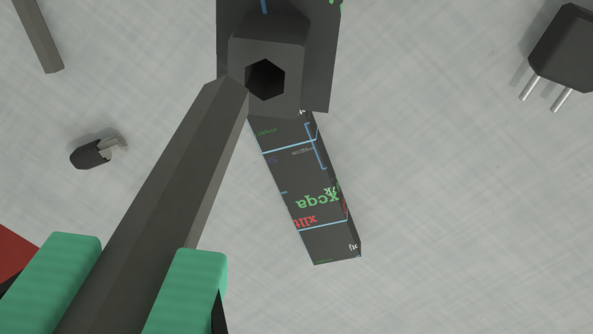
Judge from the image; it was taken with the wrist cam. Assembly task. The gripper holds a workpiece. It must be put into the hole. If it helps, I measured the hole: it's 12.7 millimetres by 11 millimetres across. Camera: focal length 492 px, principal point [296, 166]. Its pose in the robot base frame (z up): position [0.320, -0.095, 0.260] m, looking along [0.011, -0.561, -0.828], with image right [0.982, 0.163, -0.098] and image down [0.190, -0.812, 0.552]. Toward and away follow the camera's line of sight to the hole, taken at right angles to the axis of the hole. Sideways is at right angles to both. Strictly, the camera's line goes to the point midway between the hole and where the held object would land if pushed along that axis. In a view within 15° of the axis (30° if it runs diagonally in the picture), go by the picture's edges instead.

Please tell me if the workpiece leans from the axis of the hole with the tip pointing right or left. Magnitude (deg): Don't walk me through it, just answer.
0°

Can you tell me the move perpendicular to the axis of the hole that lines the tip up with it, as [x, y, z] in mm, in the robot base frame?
[6.6, -1.9, 0.0]

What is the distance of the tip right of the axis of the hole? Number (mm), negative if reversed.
-6.9

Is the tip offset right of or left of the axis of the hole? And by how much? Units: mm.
left, 6.9 mm

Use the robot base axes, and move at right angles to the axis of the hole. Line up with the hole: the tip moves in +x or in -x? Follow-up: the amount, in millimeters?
+x, 6.6 mm

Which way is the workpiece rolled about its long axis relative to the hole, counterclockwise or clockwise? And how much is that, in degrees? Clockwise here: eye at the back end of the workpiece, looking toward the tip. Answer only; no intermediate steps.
0°

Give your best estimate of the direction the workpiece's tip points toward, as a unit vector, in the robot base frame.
[0.00, 0.00, -1.00]

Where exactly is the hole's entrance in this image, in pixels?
[264, 80]

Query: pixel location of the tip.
[226, 98]

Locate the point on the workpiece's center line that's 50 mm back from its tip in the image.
[157, 240]

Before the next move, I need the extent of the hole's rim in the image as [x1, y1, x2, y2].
[244, 59, 285, 100]

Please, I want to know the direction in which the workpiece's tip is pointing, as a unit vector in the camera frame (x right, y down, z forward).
[0.10, -0.55, 0.83]

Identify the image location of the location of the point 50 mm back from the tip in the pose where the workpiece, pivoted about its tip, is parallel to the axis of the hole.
[157, 240]

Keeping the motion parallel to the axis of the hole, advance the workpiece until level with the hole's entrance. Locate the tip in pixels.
[241, 68]
